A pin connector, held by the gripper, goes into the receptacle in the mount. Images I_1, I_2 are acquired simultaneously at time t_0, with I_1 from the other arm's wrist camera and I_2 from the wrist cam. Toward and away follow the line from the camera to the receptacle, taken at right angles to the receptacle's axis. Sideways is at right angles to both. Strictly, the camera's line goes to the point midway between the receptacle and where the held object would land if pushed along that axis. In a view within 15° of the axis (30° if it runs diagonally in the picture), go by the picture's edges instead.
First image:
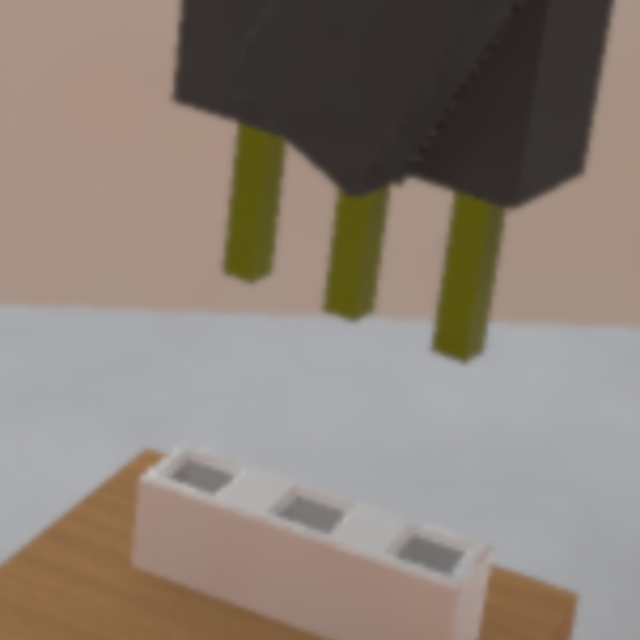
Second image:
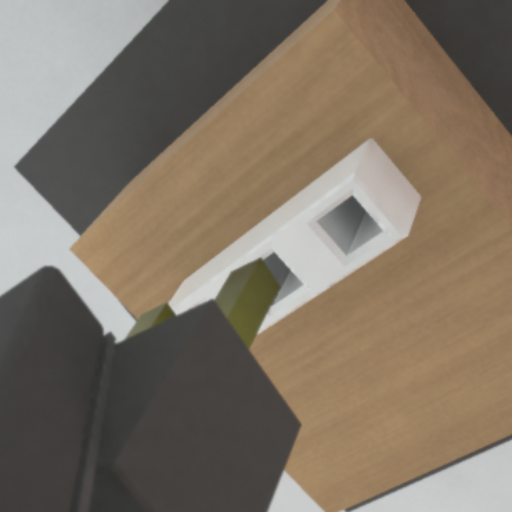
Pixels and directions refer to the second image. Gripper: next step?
Roll the pin connector 10° anticlockwise, as seen from its tail end. Shift the pin connector 8.0 mm to the right and 0.8 mm away from the viewer. Then guide it straight in.

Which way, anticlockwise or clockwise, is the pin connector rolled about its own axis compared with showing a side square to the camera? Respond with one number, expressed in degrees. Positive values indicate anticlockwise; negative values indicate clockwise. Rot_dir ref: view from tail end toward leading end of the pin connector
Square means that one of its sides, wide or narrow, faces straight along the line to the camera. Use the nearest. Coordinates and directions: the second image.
-26

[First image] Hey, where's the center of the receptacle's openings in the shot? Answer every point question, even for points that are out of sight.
(312, 509)

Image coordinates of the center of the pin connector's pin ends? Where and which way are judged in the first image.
(348, 311)

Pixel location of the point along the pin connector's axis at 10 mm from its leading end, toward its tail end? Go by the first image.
(360, 216)

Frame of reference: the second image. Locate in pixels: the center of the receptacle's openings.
(271, 282)

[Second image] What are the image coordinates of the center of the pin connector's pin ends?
(164, 321)

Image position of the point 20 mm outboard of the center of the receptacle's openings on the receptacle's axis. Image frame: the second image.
(219, 378)

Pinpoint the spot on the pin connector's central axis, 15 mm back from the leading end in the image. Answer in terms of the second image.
(107, 408)

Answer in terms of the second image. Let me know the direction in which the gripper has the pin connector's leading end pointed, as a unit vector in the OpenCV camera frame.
[0.34, -0.58, 0.74]

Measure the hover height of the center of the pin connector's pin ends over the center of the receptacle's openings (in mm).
17.7 mm

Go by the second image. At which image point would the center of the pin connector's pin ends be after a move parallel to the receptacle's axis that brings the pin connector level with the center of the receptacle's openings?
(216, 243)

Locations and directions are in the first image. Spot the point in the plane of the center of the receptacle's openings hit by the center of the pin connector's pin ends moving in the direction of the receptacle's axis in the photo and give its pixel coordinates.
(326, 471)

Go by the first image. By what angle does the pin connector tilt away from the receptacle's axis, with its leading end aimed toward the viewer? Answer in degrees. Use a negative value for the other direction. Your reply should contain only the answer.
0
